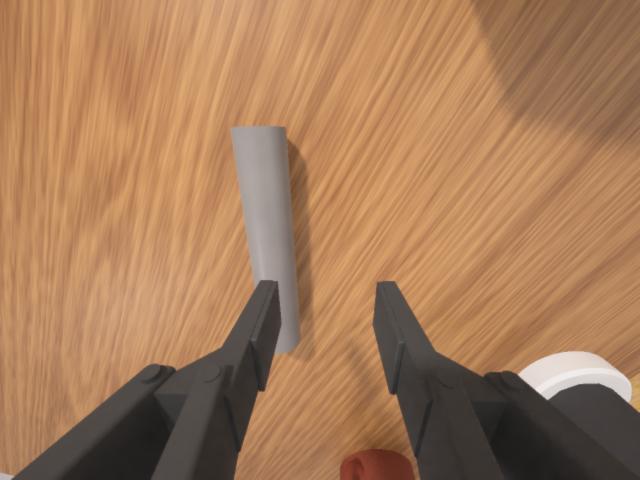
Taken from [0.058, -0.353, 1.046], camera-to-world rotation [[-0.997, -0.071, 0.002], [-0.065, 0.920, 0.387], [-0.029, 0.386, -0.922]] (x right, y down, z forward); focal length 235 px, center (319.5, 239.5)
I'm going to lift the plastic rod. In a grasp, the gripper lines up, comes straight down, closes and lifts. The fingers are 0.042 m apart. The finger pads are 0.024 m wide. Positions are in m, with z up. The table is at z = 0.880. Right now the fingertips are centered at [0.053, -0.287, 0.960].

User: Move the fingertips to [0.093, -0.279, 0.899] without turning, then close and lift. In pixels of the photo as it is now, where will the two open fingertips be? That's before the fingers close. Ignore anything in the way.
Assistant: [240, 253] and [299, 253]

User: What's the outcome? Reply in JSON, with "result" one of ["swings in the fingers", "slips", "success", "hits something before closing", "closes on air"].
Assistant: {"result": "success"}

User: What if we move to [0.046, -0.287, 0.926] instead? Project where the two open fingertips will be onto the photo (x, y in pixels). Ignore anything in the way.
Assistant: [303, 267] and [376, 267]

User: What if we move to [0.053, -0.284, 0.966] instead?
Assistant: [277, 317] and [375, 318]
